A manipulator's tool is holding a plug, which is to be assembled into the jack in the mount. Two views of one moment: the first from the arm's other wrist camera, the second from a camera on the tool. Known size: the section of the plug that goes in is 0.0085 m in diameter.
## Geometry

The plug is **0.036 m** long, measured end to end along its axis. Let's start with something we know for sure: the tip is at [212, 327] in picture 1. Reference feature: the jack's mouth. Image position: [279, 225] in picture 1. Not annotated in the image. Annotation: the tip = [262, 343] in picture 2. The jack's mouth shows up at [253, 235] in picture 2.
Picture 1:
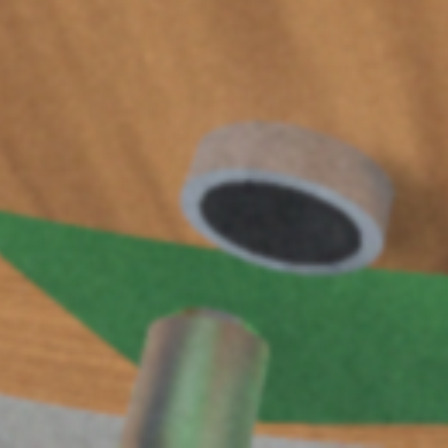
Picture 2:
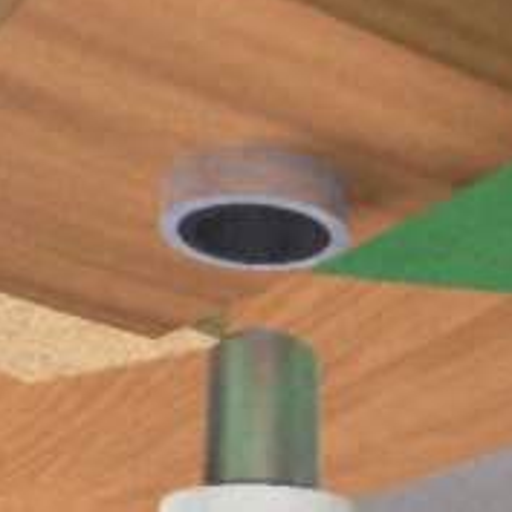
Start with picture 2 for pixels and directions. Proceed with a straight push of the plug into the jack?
No. Swing the plug's rear end 6° away from the viewer, pivoting on its tip. Shift the plug 1.1 mm to the left and 5.0 mm toward the viewer. Then slide it straight in.
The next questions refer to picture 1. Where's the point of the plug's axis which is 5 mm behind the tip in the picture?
[198, 389]
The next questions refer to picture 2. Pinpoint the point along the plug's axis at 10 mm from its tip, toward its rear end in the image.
[260, 460]
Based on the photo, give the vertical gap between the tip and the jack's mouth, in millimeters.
7.3
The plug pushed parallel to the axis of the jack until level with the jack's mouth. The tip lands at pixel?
[266, 260]
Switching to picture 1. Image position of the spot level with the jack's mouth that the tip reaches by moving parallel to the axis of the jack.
[240, 242]
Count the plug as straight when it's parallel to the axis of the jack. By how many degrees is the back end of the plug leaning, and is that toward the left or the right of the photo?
5°, toward the right.
